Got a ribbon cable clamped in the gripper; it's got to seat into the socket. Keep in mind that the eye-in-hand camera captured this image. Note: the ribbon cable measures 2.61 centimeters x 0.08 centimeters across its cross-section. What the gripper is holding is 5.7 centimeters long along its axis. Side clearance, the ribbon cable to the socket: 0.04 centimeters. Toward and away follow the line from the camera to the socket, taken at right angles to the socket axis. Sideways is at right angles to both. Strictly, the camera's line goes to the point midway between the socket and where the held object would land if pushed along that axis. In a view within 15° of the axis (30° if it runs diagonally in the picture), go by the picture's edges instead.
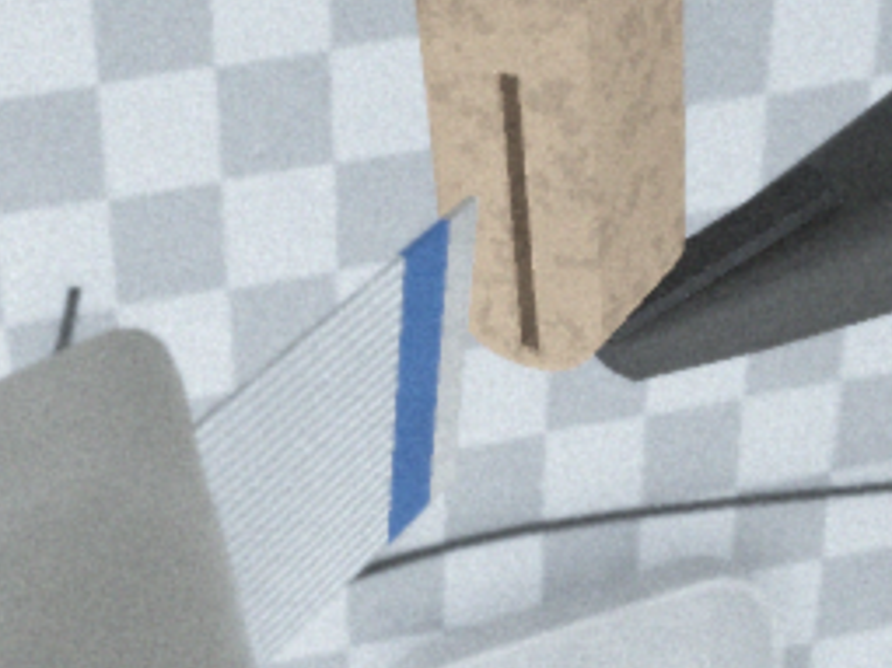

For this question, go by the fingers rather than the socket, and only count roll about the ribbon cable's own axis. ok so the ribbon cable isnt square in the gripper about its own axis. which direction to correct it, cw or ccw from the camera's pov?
ccw
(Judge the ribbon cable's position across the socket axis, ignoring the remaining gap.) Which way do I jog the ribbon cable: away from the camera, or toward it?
away
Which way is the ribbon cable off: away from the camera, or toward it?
toward
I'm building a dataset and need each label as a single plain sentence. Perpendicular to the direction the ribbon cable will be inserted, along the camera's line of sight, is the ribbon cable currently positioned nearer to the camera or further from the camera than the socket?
It is positioned nearer to the camera.
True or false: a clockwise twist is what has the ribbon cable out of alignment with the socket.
True
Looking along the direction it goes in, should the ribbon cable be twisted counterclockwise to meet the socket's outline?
Yes.
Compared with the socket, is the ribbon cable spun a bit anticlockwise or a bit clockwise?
clockwise
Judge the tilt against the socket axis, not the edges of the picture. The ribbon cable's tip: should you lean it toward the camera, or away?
toward
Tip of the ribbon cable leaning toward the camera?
No
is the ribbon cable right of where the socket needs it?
yes
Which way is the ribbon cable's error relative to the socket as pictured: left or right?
Right
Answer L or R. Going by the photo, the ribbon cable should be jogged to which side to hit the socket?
L
